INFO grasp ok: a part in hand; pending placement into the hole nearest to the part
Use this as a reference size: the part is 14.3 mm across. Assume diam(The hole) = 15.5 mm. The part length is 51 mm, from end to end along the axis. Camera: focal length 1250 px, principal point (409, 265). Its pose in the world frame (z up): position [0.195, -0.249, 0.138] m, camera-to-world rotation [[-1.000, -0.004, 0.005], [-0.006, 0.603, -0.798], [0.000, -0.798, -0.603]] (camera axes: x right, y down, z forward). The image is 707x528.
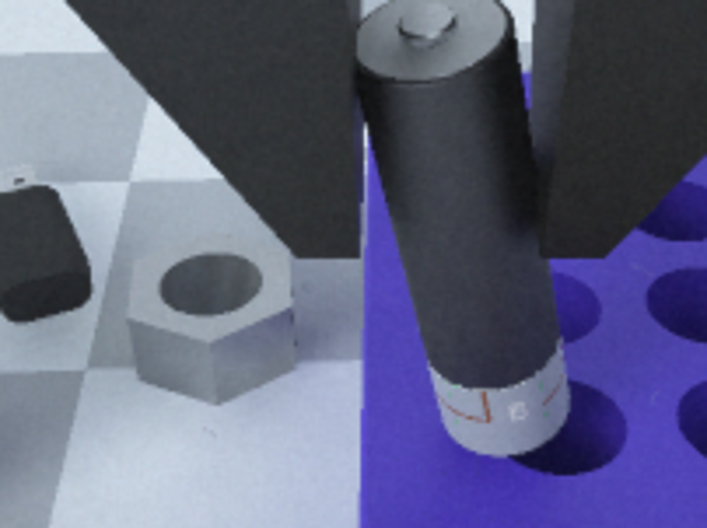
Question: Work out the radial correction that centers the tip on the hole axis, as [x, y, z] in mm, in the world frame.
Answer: [-6.0, 0.2, 0.0]
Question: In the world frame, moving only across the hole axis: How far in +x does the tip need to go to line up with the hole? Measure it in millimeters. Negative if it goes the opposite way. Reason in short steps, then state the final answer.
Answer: Move right ≈ 6.0 mm, along [-0.99, 0.13, 0.00]
Move away from the camera ≈ 0.6 mm, along [-0.13, -0.99, 0.00]
x: 6.0 × -0.99 + 0.6 × -0.13 = -6.0 mm
So: -6.0
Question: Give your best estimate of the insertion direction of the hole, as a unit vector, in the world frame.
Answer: [0.00, 0.00, -1.00]
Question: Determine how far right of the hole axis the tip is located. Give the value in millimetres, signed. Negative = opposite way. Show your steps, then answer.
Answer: Tip at (505, 405), hole at (558, 424)
Gap along the axis ≈ 2.7 mm
Pushed straight in, it lands at (504, 423)
Its miss has a component of 53.9 px left
Scale that way ≈ 8.95 px/mm
Offset = 53.9 / 8.95 = 6.0 mm
So: -6.0
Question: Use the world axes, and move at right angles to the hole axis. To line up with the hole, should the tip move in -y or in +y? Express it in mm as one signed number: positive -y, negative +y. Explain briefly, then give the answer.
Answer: Move right ≈ 6.0 mm, along [-0.99, 0.13, 0.00]
Move away from the camera ≈ 0.6 mm, along [-0.13, -0.99, 0.00]
y: 6.0 × 0.13 + 0.6 × -0.99 = 0.2 mm
So: -0.2
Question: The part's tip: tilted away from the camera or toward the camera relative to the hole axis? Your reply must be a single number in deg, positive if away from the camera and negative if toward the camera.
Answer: 9
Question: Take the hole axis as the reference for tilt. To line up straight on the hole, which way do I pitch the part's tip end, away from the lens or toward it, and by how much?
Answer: Toward the lens, 9°
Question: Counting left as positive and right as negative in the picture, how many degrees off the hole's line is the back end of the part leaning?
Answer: 9°
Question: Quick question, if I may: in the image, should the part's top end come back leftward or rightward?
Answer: It should come back 9° rightward.
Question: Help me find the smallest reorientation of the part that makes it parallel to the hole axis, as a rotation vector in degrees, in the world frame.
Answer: [7, -10, 0]
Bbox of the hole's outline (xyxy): [489, 378, 627, 474]
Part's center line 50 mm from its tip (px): (429, 31)
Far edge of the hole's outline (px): (560, 378)
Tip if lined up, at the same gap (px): (560, 406)
